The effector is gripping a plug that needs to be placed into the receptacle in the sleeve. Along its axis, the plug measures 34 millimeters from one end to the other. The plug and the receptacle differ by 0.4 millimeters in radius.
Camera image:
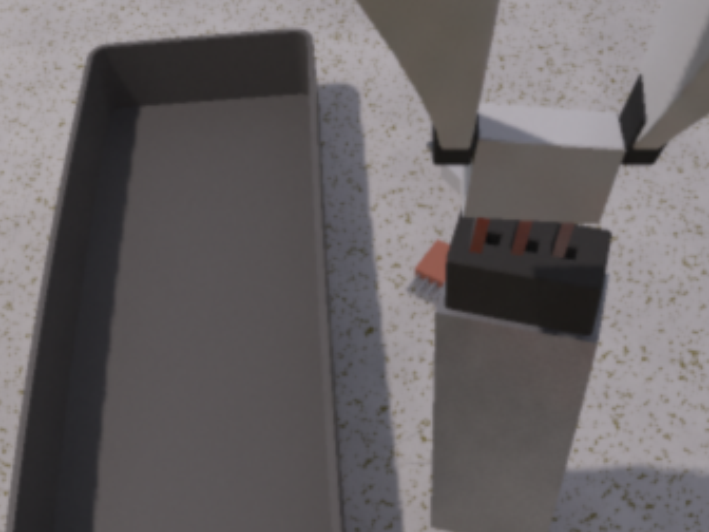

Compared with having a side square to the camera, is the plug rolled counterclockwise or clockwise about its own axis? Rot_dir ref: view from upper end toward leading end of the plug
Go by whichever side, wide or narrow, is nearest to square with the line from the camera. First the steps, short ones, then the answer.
Across its leading end, its midline runs from (469, 247) to (562, 252)
Square to the camera, that would run from (470, 237) to (562, 262)
So it's rolled about 16° counterclockwise
=> Counterclockwise
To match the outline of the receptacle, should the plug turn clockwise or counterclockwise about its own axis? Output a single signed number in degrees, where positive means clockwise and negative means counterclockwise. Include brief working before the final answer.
Across its leading end, its midline runs from (469, 247) to (562, 252)
Matched to the receptacle, that would run from (470, 238) to (562, 261)
So it's rolled about 15° counterclockwise
=> 15
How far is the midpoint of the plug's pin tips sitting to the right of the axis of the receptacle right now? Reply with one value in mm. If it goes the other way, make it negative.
-2.7
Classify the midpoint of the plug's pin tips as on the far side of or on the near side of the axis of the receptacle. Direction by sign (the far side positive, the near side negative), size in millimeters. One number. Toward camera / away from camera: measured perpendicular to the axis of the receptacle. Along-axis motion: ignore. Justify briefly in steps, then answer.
Leading end at (516, 250), receptacle at (530, 244)
Gap along the axis ≈ 9.9 mm
Pushed straight in, it lands at (512, 281)
Its miss has a component of 38.7 px to the near side
Scale that way ≈ 3.81 px/mm
Offset = 38.7 / 3.81 = 10.2 mm
=> -10.2
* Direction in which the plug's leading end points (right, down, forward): [-0.10, 0.70, 0.70]
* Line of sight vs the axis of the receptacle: 40 degrees
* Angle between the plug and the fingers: 24 degrees
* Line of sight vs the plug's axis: 40 degrees
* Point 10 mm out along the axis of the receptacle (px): (534, 212)
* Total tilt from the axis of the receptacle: 6 degrees
